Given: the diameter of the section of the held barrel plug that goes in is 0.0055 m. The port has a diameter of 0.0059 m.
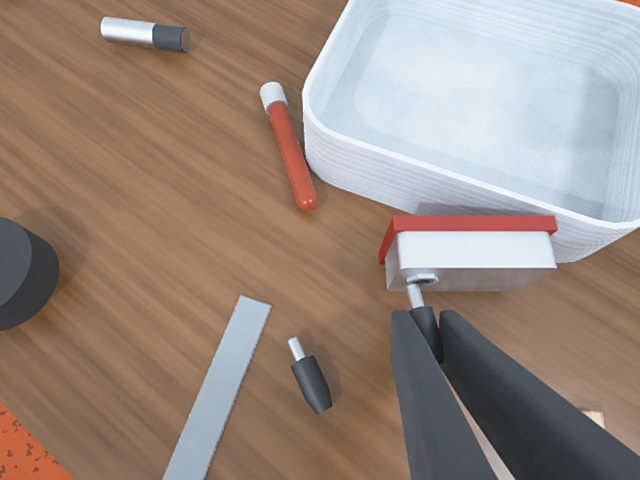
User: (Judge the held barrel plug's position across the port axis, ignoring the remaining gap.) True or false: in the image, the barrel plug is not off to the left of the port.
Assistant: False
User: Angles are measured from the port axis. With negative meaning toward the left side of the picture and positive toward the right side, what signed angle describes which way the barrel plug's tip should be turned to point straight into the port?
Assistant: +10°
